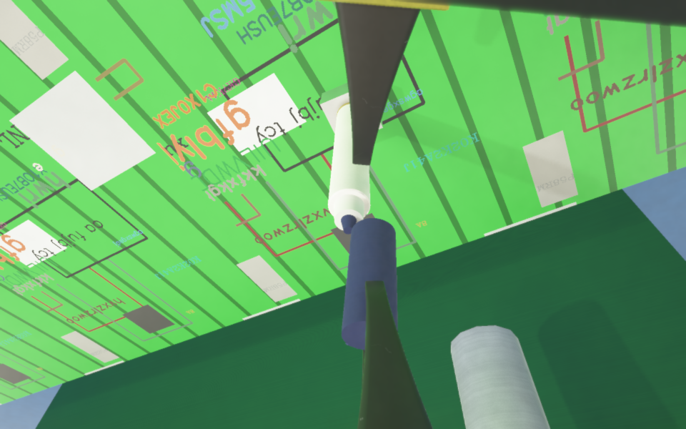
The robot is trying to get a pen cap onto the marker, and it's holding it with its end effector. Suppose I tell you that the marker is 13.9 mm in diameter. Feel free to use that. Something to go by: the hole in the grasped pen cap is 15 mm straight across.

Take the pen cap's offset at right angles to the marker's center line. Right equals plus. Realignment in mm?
-10 mm
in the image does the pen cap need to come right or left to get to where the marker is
left
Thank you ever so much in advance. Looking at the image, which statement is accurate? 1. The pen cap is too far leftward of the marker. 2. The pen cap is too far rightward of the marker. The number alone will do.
2
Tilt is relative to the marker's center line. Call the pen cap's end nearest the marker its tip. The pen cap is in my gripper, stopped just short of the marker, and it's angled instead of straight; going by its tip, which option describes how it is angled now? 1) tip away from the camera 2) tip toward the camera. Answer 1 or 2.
2
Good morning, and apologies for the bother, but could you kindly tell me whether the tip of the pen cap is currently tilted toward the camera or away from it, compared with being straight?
Toward
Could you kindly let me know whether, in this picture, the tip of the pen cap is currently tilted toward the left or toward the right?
The tip is tilted toward the right.
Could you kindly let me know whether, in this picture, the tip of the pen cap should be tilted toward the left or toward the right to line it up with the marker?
The tip should be tilted toward the left.
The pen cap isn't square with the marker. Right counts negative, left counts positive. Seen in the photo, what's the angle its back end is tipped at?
3.1°
